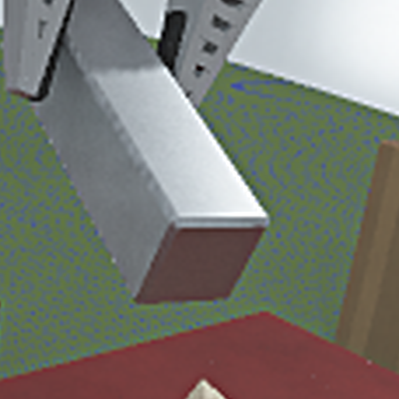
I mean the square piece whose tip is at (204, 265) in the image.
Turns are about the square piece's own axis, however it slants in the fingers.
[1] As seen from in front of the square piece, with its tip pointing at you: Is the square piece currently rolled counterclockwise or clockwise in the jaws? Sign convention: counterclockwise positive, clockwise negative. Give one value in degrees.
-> 18
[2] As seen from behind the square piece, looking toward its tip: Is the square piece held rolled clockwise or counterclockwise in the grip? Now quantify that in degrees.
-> 18° clockwise
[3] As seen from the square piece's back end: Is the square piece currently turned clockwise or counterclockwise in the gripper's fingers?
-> Clockwise
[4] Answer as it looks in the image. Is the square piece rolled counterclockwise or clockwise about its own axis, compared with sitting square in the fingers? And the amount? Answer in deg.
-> 18° counterclockwise
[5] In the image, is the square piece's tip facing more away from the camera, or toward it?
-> Toward
